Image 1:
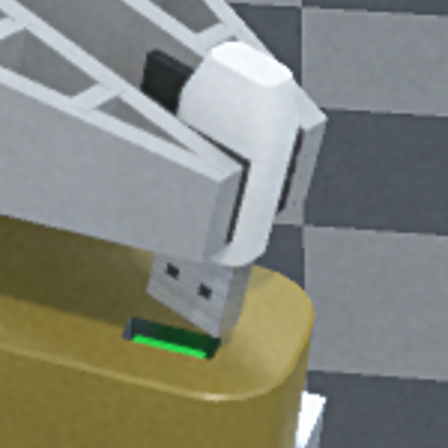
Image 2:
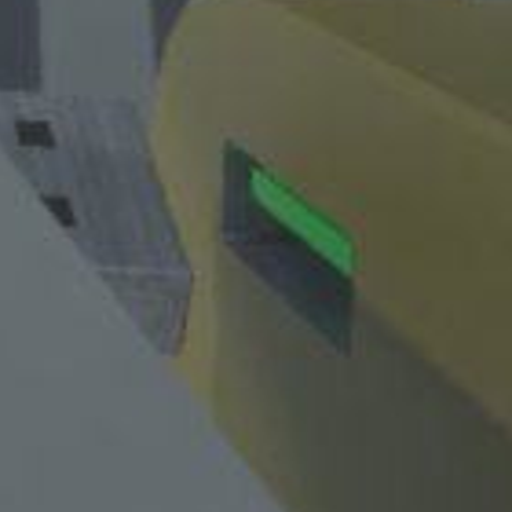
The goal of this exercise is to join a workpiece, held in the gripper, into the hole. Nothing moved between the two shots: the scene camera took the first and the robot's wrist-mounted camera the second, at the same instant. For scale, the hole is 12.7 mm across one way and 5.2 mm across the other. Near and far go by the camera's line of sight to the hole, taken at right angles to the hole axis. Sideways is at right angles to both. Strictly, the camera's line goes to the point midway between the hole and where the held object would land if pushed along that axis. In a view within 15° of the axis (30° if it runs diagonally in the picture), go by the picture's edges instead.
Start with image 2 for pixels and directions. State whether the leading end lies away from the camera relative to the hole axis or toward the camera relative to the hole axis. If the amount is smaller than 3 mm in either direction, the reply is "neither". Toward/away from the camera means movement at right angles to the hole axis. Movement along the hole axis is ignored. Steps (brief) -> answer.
Image 2: leading end at (156, 218), hole at (281, 238)
Image 1: leading end at (191, 309), hole at (171, 338)
Let g be the gap along the axis, d the offset away from image 2's camera, and s the offset downward in image 2
s ≈ -0.7 mm
In image 2 it looks 5.6 mm out along the axis: 0.9 g + 0.43 d = 5.6
In image 1 it looks 2.2 mm across the axis (right is positive): 1.0 d - 0.09 s = 2.2
Solving: g = 5.2 mm, d = 2.1 mm
Answer: neither
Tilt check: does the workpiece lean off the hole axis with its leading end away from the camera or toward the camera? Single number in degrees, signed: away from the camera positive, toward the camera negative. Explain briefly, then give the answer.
If it were straight, the workpiece would be seen about 68° from end-on
It's seen about 75° from end-on
Its back end leans 75 - 68 = 7° away from the camera, so its leading end points toward the camera
Answer: -7
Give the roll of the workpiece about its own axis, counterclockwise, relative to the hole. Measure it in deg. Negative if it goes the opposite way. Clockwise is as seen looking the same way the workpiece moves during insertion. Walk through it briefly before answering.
Across its leading end, its midline runs from (150, 258) to (162, 178)
Matched to the hole, that would run from (155, 268) to (157, 169)
So it's rolled about 21° clockwise
Answer: -21
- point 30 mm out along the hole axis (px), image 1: (188, 140)
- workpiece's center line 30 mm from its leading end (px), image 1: (238, 113)
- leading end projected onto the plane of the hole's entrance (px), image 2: (259, 220)
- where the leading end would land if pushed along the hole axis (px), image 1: (188, 341)
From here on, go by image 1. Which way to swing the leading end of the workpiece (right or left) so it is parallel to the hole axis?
right
